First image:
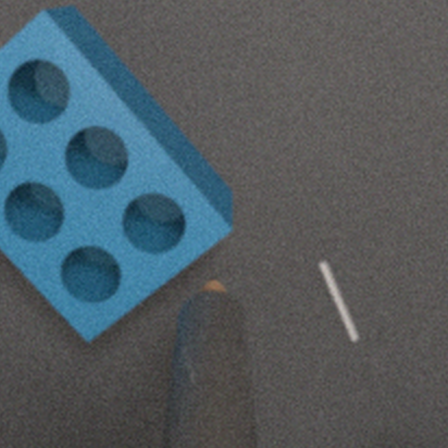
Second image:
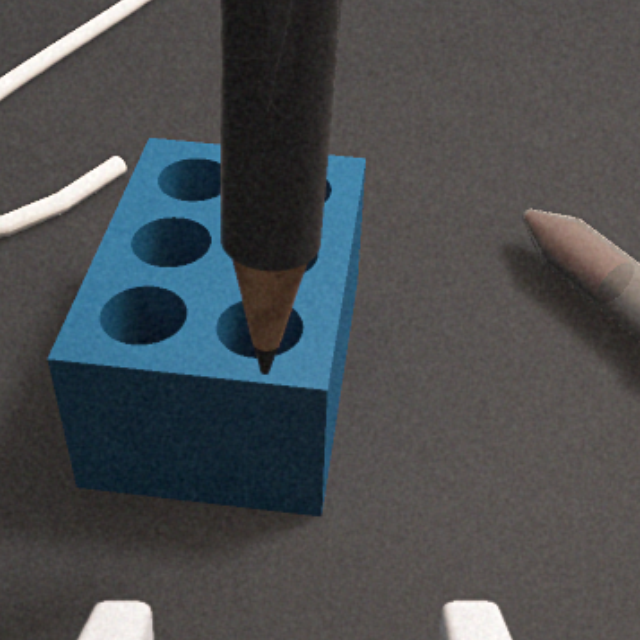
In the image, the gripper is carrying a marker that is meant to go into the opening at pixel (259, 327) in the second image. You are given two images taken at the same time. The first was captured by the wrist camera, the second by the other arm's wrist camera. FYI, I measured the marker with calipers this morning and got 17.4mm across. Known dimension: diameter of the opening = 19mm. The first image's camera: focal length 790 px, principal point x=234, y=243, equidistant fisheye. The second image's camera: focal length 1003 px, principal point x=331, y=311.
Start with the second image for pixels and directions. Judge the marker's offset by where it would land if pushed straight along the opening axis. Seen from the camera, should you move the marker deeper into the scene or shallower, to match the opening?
Deeper
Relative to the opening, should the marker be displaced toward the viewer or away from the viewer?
Away from the viewer
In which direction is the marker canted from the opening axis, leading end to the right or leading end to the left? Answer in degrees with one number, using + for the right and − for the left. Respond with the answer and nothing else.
-2
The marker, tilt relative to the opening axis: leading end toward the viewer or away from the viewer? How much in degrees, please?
1 degree toward
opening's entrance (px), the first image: x=153, y=223
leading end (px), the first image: x=213, y=279
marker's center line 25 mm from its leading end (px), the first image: x=212, y=311
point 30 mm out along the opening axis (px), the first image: x=142, y=258
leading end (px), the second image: x=264, y=371
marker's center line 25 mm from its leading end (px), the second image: x=269, y=273
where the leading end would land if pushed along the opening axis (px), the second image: x=265, y=404
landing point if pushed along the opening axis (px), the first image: x=214, y=268
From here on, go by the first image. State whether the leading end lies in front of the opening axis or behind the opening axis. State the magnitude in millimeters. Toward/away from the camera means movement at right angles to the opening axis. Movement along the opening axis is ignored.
10 mm behind
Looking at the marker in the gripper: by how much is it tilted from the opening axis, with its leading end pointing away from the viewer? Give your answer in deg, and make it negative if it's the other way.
3
